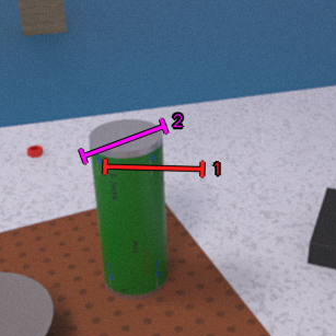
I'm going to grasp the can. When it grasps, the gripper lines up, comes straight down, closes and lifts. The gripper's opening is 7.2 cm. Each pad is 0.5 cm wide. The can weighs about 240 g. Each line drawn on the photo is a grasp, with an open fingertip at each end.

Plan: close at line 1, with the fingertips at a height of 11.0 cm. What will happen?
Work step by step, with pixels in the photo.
Open fingertips: [105, 166] and [202, 169]
Way in: a finger hits the can at [99, 138].
Answer: A finger hits the can on the way in.
